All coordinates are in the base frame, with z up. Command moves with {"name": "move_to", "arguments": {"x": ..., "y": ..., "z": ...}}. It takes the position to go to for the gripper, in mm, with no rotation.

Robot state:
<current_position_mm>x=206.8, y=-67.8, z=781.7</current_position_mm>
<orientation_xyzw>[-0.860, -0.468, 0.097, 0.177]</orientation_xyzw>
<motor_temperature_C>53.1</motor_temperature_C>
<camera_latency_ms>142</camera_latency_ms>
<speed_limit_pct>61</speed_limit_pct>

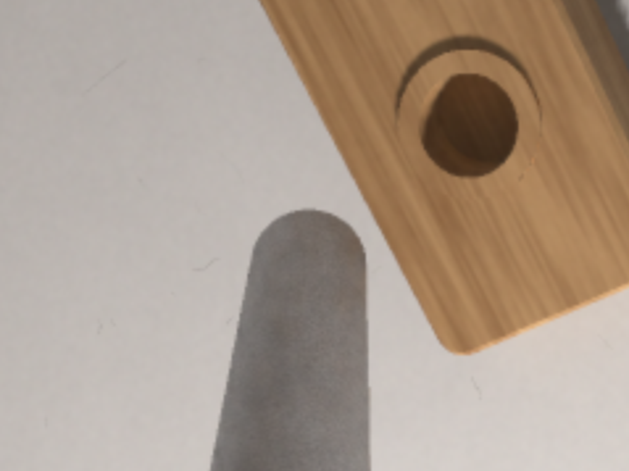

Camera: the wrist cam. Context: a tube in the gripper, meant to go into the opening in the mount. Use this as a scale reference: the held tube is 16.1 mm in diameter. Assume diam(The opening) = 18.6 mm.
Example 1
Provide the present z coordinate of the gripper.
781.7
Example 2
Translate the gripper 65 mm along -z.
{"name": "move_to", "arguments": {"x": 206.8, "y": -67.8, "z": 716.7}}
